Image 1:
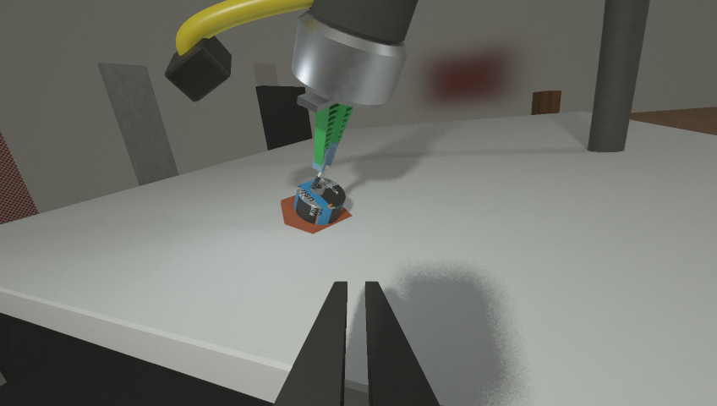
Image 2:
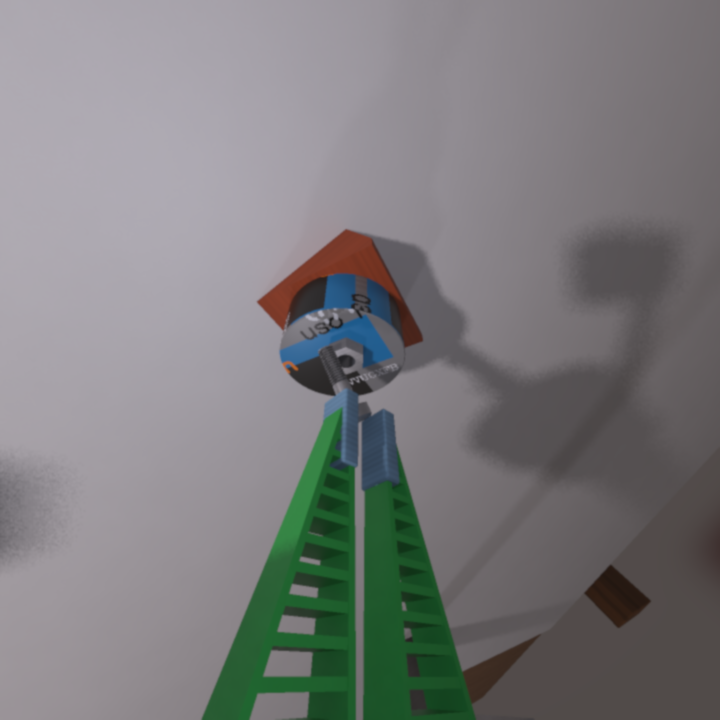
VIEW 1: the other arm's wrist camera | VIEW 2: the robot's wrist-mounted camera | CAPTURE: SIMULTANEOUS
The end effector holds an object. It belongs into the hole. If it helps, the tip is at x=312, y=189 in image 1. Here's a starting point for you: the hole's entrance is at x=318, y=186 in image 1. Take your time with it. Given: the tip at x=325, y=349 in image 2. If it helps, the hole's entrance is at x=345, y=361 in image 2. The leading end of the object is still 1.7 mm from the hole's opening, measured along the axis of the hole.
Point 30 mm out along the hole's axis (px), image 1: x=324, y=161
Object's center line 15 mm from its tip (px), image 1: x=319, y=175
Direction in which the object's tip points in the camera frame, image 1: [-0.49, 0.87, 0.06]
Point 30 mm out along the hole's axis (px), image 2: x=342, y=429
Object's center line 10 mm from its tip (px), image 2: x=336, y=373
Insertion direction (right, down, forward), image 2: [0.00, -0.72, 0.69]
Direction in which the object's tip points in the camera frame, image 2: [-0.41, -0.87, 0.28]
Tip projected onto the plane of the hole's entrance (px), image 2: x=325, y=345
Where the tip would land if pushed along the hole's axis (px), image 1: x=311, y=190

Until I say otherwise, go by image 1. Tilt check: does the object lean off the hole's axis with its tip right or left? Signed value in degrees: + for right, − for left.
-15

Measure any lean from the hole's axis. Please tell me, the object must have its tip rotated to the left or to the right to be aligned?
To the right.

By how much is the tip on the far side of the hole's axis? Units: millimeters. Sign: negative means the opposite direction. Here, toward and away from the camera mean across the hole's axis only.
-9.3

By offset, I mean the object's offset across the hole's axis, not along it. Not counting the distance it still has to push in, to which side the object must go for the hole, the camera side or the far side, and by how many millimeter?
To the far side, 9.3 mm.

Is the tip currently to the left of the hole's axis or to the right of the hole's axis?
Left

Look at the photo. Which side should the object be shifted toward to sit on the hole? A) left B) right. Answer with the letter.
B

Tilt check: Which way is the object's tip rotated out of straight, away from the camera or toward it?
The tip is rotated 32° toward the camera.

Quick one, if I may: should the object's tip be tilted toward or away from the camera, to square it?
Away

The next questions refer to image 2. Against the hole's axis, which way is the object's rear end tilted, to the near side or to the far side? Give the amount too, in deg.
Far side, 24°

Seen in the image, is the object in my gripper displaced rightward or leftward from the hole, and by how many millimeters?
Leftward, 7.8 mm

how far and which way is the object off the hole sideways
7.8 mm left
